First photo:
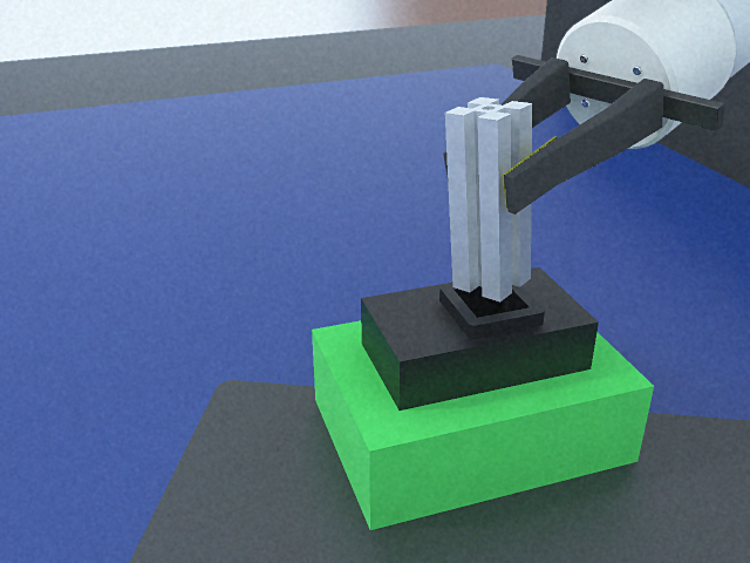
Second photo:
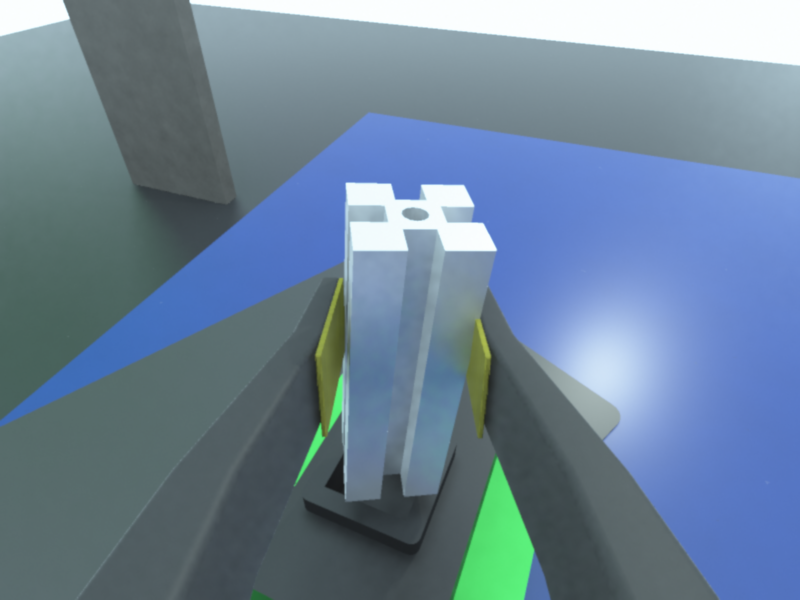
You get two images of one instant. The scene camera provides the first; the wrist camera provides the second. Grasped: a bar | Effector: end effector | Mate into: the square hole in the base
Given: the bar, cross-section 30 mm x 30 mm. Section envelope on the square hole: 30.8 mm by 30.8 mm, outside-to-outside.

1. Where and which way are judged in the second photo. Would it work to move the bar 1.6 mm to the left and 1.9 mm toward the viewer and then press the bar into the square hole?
No. That move goes the wrong way. Swing the bar's tail end 5° to the left, pivoting on its tip. Twist it 31° clockwise, as seen from its tail end. Move the bar 1.6 mm to the left and 1.9 mm away from the viewer. Then push it straight in.
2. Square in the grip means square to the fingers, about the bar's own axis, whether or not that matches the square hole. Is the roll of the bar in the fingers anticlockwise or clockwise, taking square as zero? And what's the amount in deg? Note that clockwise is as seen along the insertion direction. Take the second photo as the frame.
Anticlockwise, 8°
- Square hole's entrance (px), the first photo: (491, 298)
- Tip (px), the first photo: (491, 282)
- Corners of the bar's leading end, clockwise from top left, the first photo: (452, 287), (484, 265), (530, 278), (500, 301)
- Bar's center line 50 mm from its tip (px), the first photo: (490, 196)
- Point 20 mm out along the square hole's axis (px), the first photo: (493, 265)
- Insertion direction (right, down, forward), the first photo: [0.01, 0.87, 0.50]
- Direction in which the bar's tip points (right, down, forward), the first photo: [0.09, 0.88, 0.46]
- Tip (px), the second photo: (387, 457)
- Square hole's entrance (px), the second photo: (382, 465)
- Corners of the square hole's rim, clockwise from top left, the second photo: (363, 418), (437, 445), (405, 520), (324, 486)
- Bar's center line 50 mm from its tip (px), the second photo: (398, 355)
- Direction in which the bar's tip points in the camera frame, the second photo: [-0.09, 0.78, 0.62]
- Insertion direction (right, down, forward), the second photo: [-0.01, 0.76, 0.65]
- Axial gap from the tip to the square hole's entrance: 8.2 mm
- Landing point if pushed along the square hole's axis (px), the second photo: (387, 469)
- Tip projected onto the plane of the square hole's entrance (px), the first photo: (490, 296)
